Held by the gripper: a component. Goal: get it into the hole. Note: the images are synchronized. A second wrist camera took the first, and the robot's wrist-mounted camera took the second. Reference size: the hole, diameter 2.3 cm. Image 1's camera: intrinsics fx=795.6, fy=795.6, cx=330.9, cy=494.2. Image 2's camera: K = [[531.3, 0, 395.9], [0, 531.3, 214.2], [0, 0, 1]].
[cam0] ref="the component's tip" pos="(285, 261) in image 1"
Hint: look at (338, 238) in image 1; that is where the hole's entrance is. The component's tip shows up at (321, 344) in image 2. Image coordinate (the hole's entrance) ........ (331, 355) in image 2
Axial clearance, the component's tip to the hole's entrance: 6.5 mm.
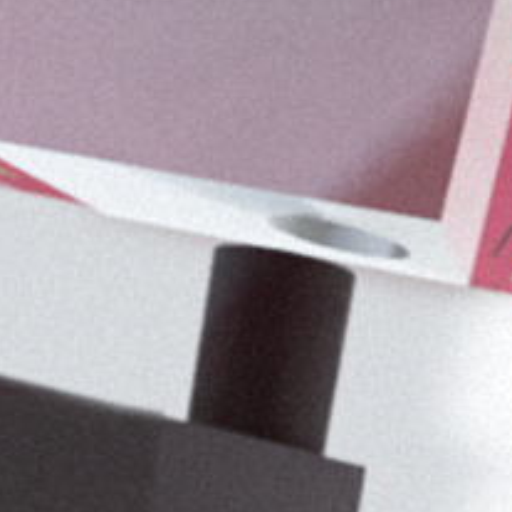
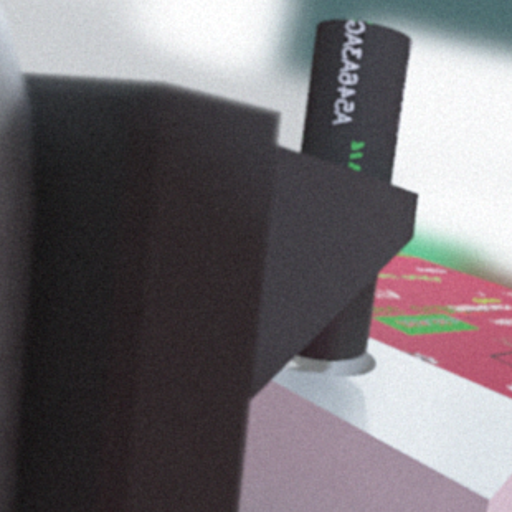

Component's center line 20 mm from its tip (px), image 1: (262, 398)
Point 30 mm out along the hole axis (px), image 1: (295, 427)
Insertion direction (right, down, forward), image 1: [0.23, -0.97, -0.13]
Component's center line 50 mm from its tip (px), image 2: (352, 125)
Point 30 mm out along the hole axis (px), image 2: (354, 239)
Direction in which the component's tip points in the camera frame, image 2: [-0.15, 0.99, 0.09]
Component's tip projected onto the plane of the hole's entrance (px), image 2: (316, 371)
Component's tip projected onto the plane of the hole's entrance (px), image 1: (296, 216)
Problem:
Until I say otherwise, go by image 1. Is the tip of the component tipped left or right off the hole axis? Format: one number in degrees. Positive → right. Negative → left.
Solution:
-3
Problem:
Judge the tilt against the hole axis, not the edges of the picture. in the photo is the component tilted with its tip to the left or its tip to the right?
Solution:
left
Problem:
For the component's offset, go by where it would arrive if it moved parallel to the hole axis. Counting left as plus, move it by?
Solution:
-6.9 mm
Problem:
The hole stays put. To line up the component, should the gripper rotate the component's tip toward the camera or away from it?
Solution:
Rotate the tip 2° toward the camera.
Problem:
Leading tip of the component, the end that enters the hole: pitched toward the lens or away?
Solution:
Away
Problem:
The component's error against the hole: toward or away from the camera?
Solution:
Toward
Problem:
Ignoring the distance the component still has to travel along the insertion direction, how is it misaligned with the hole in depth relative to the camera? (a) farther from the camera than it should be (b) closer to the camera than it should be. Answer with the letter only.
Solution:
b
